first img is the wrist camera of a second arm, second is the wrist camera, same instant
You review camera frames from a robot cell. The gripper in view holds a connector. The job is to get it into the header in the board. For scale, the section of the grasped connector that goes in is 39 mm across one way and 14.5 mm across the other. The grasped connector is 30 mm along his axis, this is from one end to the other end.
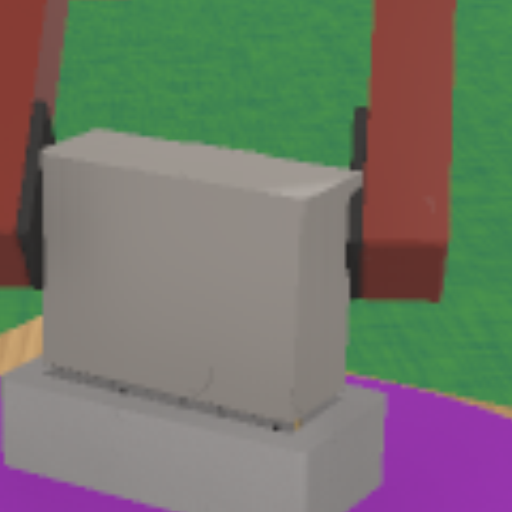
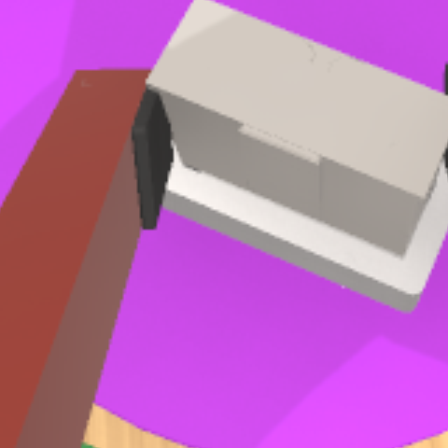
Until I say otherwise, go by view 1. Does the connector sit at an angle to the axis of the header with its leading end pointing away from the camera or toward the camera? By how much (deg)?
away, 0.3 degrees
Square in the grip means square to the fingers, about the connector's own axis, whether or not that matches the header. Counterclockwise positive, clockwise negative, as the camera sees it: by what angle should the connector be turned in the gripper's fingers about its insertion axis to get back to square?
25.8°
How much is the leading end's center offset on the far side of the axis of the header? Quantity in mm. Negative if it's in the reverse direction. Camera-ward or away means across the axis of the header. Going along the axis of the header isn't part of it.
0
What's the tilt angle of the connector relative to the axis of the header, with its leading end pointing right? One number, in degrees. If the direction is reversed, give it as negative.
-0.4
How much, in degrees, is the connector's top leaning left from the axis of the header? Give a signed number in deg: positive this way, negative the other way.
-0.4
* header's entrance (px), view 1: (190, 385)
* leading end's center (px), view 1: (191, 377)
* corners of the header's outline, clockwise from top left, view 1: (41, 374), (101, 343), (344, 397), (291, 433)
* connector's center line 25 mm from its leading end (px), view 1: (194, 197)
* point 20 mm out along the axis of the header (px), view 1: (191, 243)
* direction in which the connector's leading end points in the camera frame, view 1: [0.00, 0.90, 0.43]
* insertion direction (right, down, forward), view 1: [0.01, 0.90, 0.43]
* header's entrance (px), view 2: (310, 173)
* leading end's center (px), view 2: (309, 170)
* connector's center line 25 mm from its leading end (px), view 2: (306, 107)
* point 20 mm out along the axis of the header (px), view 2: (308, 124)
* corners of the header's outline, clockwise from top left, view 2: (222, 91), (437, 180), (403, 260), (181, 165)
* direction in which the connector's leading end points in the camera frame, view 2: [-0.04, 0.41, 0.91]
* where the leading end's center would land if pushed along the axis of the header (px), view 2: (309, 173)
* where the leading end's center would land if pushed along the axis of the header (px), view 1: (191, 385)
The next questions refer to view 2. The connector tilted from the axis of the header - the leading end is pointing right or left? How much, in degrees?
right, 0.4 degrees
